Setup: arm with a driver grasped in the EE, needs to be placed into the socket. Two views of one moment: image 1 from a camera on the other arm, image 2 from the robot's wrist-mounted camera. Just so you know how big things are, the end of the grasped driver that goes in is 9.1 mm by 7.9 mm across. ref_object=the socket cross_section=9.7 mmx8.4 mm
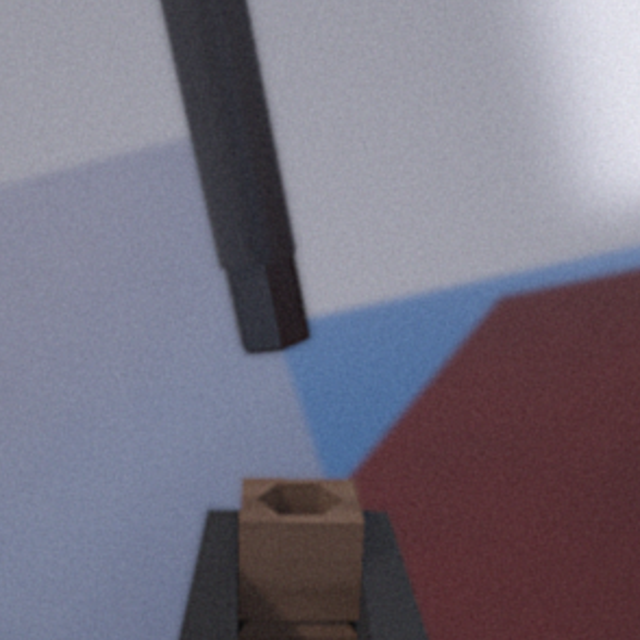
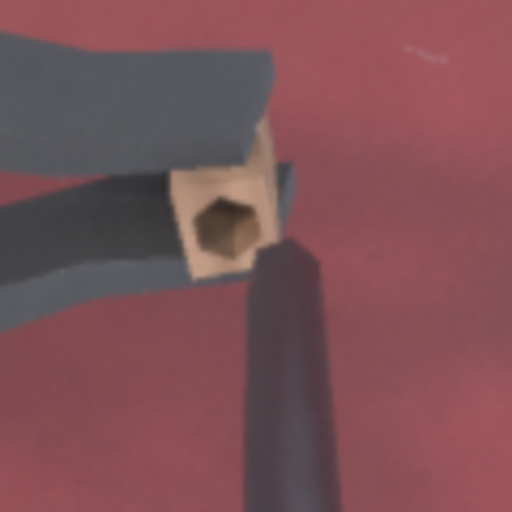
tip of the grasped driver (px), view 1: (275, 344)
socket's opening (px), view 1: (299, 498)
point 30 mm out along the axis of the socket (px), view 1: (307, 230)
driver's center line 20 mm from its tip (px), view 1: (239, 169)
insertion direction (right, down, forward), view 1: [-0.02, 0.95, 0.30]
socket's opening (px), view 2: (227, 228)
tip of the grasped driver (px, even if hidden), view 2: (283, 270)
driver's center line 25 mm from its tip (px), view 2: (286, 354)
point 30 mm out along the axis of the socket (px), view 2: (230, 368)
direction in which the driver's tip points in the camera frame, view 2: [0.00, -0.50, 0.86]
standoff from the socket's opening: 0.0160 m
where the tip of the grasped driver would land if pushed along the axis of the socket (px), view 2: (278, 200)
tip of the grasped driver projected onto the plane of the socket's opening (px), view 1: (273, 473)
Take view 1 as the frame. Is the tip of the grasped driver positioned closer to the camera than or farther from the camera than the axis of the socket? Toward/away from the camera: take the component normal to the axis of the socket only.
farther
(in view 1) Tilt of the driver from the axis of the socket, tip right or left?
right
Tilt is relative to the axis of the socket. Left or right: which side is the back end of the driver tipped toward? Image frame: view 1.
Left
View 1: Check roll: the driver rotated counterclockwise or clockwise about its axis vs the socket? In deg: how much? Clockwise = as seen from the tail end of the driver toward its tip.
21° clockwise
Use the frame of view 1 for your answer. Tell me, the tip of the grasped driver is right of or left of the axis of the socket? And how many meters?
0.0031 m left
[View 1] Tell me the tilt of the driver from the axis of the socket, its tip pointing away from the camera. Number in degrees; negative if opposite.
0
